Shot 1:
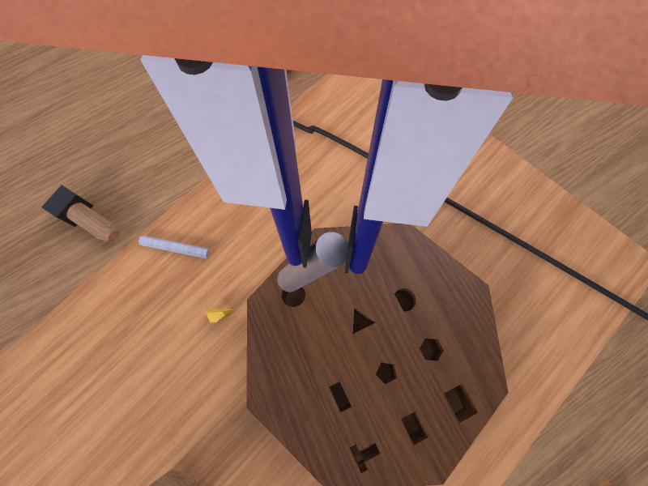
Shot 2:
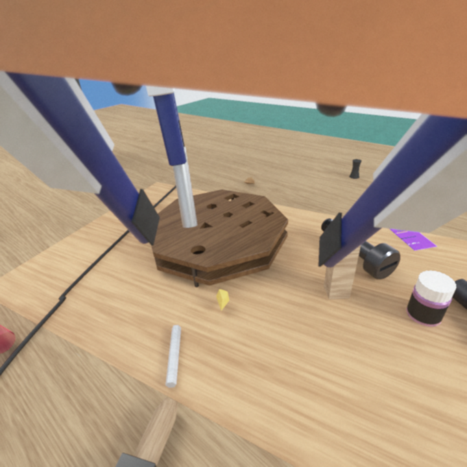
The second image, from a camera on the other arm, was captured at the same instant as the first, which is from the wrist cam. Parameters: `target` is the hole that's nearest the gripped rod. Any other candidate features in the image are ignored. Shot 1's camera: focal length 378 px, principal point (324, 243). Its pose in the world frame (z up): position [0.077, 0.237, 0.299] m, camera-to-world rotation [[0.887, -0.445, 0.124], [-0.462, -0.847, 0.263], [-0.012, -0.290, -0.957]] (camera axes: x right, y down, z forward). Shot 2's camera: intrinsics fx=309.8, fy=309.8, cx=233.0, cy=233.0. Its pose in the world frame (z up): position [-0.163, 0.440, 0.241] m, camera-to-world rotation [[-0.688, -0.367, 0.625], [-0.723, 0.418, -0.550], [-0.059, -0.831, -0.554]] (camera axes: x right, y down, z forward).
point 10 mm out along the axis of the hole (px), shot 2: (197, 242)
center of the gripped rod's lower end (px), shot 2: (190, 225)
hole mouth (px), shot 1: (293, 294)
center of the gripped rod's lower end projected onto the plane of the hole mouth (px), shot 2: (194, 250)
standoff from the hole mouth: 32.7 mm
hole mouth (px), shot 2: (198, 249)
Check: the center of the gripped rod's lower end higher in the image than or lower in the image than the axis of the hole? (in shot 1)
higher
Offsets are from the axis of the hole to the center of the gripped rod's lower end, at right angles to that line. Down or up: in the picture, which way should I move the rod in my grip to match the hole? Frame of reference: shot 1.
down
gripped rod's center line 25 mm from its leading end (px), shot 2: (186, 202)
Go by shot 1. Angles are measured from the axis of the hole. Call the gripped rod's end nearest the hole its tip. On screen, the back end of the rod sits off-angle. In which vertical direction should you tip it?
Up
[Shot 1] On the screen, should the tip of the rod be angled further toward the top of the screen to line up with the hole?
No
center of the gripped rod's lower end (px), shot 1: (289, 279)
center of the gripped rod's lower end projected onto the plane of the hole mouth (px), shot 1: (294, 288)
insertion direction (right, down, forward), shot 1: [0.01, 0.29, 0.96]
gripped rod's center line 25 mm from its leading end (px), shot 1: (299, 272)
